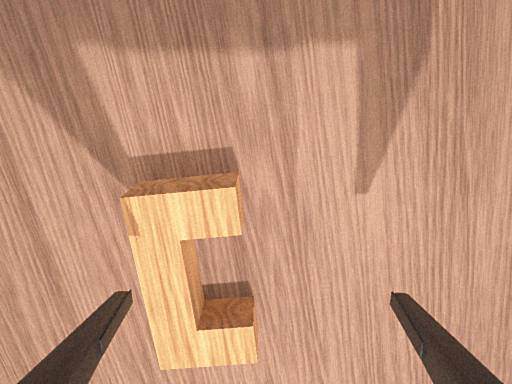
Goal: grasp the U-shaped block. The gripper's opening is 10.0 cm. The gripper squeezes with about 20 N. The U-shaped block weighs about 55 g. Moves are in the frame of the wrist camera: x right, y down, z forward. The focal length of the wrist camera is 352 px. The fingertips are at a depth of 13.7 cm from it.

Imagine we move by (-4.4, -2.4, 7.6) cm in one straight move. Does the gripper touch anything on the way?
Yes

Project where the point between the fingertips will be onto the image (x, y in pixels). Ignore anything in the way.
(186, 219)

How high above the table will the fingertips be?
-2.3 cm

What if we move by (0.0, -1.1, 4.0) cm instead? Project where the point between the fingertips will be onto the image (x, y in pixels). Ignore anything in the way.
(259, 251)

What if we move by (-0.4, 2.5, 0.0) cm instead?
(250, 361)

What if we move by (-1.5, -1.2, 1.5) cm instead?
(225, 259)

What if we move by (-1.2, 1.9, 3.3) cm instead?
(235, 315)

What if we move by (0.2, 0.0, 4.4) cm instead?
(262, 271)

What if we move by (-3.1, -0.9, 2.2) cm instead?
(191, 262)

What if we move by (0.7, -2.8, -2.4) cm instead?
(284, 231)
